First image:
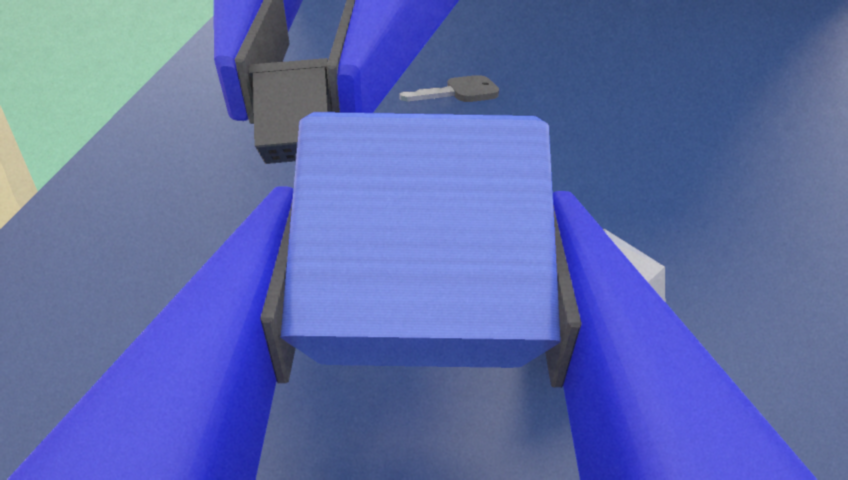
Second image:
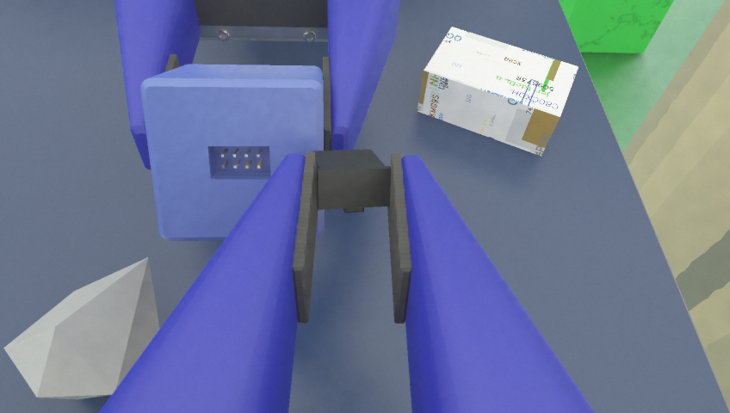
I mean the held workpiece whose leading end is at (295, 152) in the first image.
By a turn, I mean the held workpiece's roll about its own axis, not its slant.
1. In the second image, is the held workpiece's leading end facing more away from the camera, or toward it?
Away

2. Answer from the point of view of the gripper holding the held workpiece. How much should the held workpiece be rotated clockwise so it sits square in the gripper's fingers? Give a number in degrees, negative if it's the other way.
0
